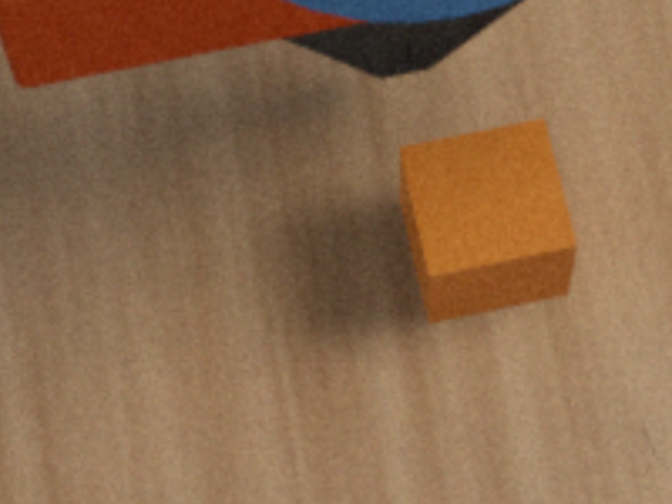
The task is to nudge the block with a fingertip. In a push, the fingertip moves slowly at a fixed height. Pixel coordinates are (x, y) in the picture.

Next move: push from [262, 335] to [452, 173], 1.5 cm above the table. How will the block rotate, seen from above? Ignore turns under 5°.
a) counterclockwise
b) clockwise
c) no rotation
b
